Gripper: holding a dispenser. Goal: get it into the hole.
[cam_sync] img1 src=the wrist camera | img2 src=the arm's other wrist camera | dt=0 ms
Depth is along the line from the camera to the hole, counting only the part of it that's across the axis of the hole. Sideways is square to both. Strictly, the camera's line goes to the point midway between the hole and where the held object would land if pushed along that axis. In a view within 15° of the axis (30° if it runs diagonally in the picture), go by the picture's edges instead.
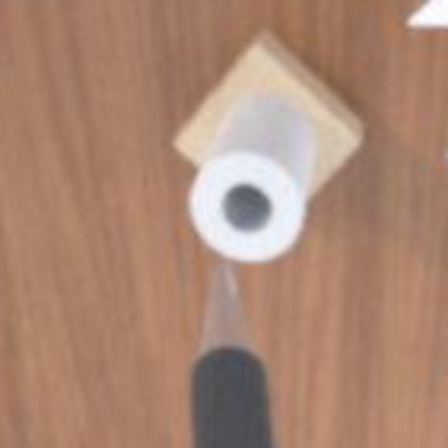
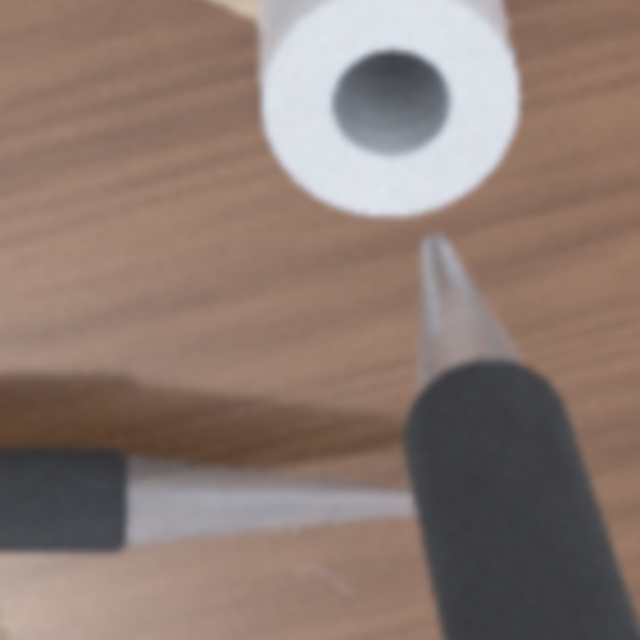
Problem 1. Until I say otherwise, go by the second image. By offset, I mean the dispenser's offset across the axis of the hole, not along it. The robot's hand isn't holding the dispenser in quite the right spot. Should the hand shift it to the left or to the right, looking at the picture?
It should shift it to the left.
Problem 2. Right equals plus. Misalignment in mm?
2.0 mm
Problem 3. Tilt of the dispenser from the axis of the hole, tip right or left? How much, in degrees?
Left, 3°
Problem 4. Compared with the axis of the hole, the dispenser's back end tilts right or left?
Right
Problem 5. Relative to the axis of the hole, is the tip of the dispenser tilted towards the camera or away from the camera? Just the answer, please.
Away
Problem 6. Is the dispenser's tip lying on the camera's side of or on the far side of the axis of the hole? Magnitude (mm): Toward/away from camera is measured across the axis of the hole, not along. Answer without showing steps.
Far side, 1.7 mm
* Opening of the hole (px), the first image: x=246, y=208
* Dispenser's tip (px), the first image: x=222, y=262
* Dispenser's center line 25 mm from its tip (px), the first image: x=226, y=338
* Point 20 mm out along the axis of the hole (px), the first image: x=233, y=251
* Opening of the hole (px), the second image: x=391, y=103
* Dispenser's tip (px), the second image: x=435, y=246
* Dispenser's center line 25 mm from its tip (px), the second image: x=469, y=371
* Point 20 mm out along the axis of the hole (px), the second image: x=405, y=224
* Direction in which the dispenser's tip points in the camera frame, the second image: [-0.14, -0.39, 0.91]
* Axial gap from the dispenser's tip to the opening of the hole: 20.9 mm
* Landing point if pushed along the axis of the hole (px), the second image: x=418, y=119
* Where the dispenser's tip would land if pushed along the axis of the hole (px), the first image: x=237, y=217
